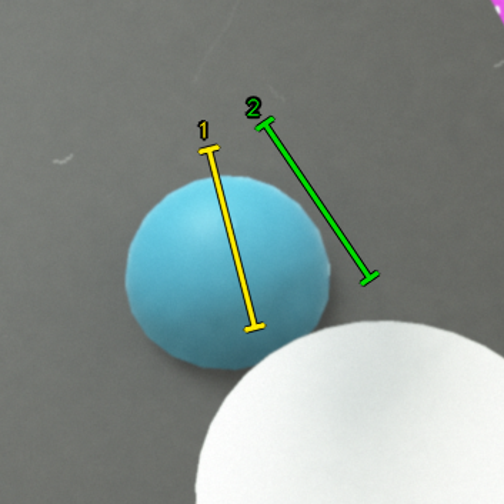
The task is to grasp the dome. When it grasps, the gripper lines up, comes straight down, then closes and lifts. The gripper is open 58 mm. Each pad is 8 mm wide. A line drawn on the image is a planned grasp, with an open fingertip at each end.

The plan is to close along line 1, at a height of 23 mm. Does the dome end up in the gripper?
No
